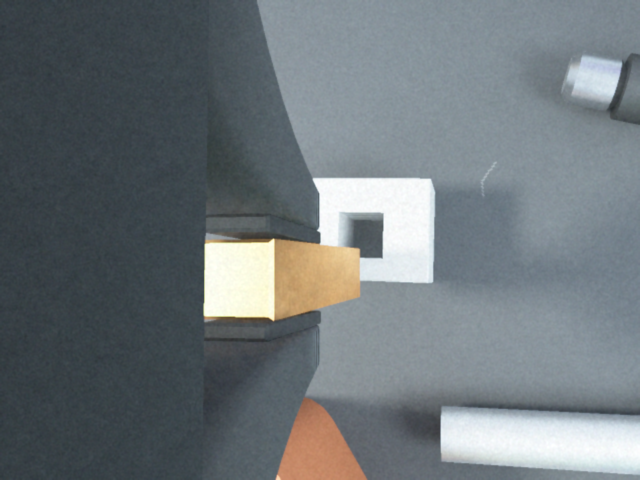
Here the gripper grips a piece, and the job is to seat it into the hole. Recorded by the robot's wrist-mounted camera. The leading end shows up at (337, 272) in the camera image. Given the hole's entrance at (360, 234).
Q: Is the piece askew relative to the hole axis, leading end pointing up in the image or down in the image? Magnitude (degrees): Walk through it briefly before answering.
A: Leading end at (337, 272)
50 mm back along its center line: (272, 277)
If it were straight, that would be at (280, 270)
The difference has a component of 6.6 px down in the image
At about 5.97 px/mm, that's 6.6 / 5.97 = 1.1 mm
Its back end leans asin(1.1 / 50) = 1° that way, so its leading end points up in the image
So: 1 deg up
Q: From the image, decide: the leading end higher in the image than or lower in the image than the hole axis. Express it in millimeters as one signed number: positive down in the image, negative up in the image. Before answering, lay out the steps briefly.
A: Leading end at (337, 272), hole at (360, 234)
Gap along the axis ≈ 7.2 mm
Pushed straight in, it lands at (342, 273)
Its miss has a component of 37.9 px down in the image
Scale that way ≈ 3.95 px/mm
Offset = 37.9 / 3.95 = 9.6 mm
So: +9.6
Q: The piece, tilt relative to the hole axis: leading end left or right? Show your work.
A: Leading end at (337, 272)
50 mm back along its center line: (272, 277)
If it were straight, that would be at (280, 270)
The difference has a component of 8.2 px left
At about 5.74 px/mm, that's 8.2 / 5.74 = 1.4 mm
Its back end leans asin(1.4 / 50) = 2° that way, so its leading end points right
So: right
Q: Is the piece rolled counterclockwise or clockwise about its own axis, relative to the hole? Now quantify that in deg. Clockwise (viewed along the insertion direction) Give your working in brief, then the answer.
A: Across its leading end, its midline runs from (336, 251) to (337, 294)
Matched to the hole, that would run from (337, 251) to (336, 294)
So it's rolled about 2° counterclockwise
So: 2 deg counterclockwise
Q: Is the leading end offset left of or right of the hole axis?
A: left
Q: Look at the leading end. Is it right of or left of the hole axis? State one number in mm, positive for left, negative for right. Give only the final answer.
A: +4.7
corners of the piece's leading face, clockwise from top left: (316, 251), (357, 251), (358, 294), (316, 293)
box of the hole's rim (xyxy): [337, 211, 384, 258]
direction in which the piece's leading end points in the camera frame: [0.24, 0.05, 0.97]
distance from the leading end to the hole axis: 10.7 mm
